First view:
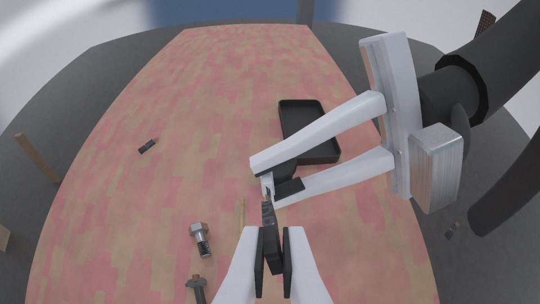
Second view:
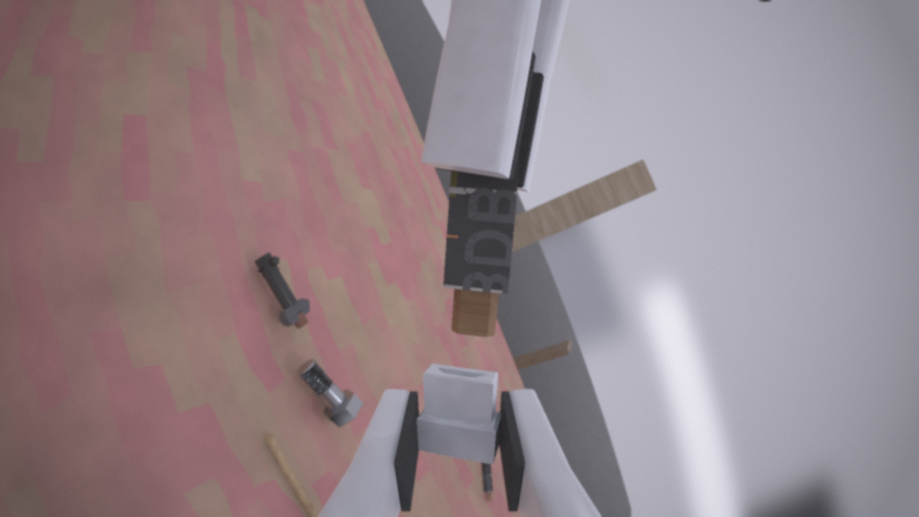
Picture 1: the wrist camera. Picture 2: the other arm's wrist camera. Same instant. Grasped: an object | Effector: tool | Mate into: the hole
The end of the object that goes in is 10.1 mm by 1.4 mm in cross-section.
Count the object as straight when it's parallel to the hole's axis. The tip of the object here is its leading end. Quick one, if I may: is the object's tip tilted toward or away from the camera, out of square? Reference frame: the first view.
Away

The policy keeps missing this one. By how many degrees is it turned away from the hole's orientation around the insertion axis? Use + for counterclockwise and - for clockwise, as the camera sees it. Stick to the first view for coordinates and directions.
7°

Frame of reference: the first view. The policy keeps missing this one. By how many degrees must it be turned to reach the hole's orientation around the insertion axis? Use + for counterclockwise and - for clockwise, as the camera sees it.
-7°

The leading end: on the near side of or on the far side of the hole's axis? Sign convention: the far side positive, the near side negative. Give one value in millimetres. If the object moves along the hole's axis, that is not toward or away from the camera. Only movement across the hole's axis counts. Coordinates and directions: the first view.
-2.4

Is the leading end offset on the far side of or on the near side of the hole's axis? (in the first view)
Near side

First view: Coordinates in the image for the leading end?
[268, 200]

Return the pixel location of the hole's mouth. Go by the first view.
[268, 194]

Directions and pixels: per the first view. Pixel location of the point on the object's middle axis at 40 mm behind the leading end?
[273, 248]

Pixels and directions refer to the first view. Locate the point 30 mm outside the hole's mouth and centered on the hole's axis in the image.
[273, 225]

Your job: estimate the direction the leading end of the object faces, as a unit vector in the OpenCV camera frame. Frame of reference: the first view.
[-0.06, -0.32, 0.95]

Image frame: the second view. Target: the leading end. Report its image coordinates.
[472, 334]

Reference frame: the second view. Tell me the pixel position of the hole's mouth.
[460, 372]

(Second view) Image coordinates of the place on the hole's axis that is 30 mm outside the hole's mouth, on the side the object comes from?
[462, 245]

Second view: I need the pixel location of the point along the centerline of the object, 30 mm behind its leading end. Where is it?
[483, 200]

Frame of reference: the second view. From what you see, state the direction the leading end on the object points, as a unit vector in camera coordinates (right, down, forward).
[-0.07, 0.98, 0.16]

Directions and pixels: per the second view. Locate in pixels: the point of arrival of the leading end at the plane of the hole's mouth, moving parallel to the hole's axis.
[471, 372]

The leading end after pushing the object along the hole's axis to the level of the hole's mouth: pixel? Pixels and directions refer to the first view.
[267, 191]
